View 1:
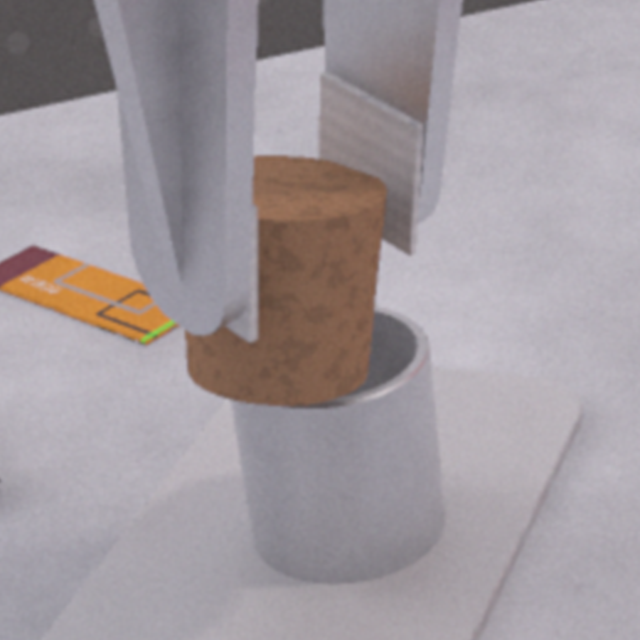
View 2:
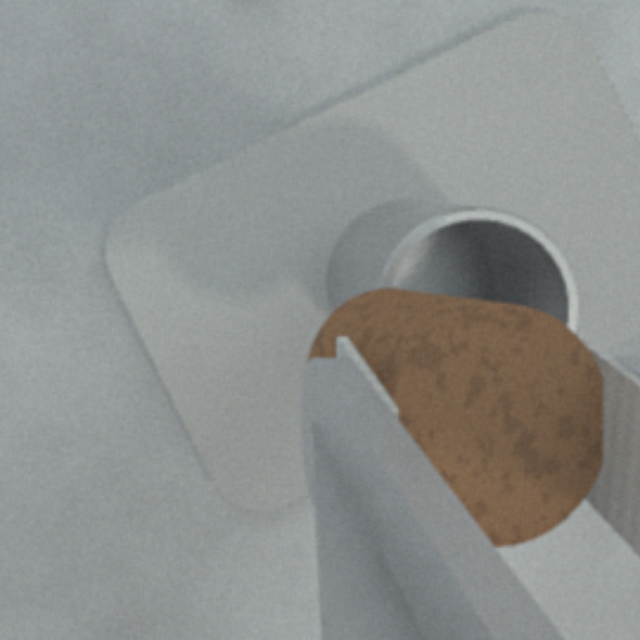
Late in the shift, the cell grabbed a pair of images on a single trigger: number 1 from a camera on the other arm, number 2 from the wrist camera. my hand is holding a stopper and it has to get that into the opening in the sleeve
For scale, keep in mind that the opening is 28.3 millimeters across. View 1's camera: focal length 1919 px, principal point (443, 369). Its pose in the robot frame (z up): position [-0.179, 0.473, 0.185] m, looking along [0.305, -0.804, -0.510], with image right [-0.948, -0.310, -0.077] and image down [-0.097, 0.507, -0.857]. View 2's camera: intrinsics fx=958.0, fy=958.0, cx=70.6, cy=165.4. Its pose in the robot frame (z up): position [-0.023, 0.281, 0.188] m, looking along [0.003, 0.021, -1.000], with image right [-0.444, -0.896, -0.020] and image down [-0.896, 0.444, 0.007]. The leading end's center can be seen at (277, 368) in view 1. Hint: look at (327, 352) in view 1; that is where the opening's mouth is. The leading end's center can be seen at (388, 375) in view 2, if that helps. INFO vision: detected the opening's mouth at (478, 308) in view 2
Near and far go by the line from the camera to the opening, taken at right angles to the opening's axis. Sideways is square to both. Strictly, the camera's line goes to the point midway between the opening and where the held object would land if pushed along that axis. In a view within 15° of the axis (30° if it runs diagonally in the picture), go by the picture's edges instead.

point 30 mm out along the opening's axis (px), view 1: (305, 177)
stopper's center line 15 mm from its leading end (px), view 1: (279, 272)
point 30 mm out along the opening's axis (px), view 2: (575, 345)
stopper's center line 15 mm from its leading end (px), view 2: (443, 399)
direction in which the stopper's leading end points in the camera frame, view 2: [-0.17, 0.00, 0.99]
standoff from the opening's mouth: 8 mm
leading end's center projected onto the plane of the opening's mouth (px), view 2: (372, 363)
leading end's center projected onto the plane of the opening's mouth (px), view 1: (284, 416)
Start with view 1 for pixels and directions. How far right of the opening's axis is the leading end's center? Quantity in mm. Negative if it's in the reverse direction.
-8
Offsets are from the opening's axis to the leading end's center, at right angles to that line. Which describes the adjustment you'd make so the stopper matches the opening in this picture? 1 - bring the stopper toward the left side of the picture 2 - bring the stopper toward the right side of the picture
2
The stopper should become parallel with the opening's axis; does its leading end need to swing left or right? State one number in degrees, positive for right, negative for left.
8
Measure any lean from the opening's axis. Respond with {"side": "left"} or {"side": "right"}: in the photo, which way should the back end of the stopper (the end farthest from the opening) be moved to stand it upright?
{"side": "left"}
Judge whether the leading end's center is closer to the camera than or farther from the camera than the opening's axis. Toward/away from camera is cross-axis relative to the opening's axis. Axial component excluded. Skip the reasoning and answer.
closer
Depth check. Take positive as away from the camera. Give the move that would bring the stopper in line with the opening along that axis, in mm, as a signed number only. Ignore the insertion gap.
+17
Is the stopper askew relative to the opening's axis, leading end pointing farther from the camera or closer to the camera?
closer
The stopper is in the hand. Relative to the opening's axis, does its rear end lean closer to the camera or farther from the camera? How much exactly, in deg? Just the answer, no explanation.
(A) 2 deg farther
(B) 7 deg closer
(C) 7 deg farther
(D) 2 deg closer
C
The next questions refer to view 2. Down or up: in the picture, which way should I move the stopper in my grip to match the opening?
up
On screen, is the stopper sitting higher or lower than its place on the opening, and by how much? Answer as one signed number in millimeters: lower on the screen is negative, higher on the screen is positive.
-16 mm
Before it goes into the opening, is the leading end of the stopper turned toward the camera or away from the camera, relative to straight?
toward
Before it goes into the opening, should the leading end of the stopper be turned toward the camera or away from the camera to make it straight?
away
